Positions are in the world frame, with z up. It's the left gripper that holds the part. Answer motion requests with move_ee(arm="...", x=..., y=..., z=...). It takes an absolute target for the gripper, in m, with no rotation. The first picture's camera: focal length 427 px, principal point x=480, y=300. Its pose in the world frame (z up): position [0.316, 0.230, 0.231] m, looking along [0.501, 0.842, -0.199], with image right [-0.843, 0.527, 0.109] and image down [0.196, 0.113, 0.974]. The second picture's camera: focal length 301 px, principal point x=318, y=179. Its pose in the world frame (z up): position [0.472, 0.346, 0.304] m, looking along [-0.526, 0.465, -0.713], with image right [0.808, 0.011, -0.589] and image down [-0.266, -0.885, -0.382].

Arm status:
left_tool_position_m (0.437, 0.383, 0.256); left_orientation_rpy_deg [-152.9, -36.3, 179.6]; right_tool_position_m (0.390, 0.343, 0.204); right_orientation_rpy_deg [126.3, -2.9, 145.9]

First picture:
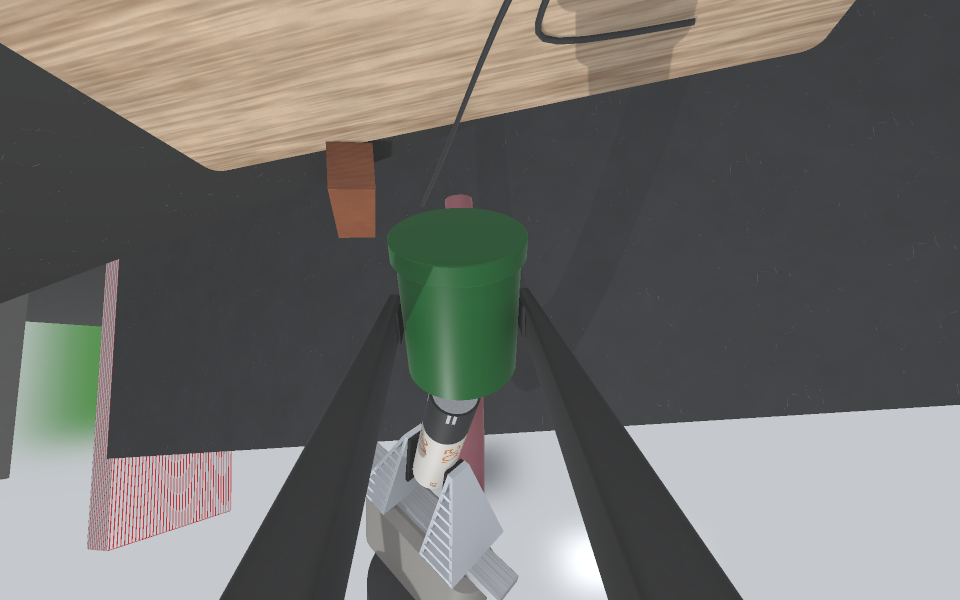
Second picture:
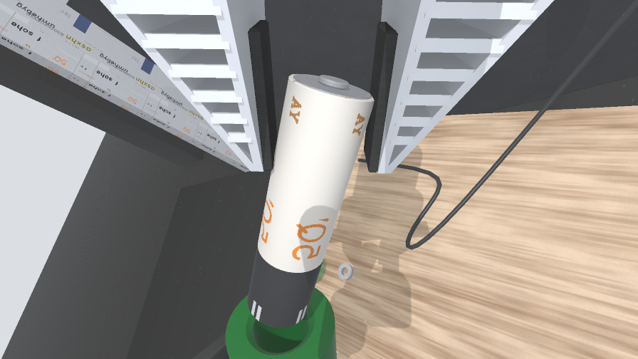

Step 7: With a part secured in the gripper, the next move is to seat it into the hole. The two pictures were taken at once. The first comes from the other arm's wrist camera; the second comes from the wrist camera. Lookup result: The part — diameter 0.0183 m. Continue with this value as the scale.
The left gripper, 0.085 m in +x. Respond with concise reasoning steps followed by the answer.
Now at (0.437, 0.383, 0.256)
Move by (0.085, 0.000, 0.000)
x: 0.437 + 0.085 = 0.522
y: 0.383 + 0.000 = 0.383
z: 0.256 + 0.000 = 0.256
Answer: move_ee(arm="left", x=0.522, y=0.383, z=0.256)
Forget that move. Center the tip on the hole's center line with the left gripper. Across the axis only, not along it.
move_ee(arm="left", x=0.435, y=0.385, z=0.255)
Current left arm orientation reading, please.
[-152.9, -36.3, 179.6]
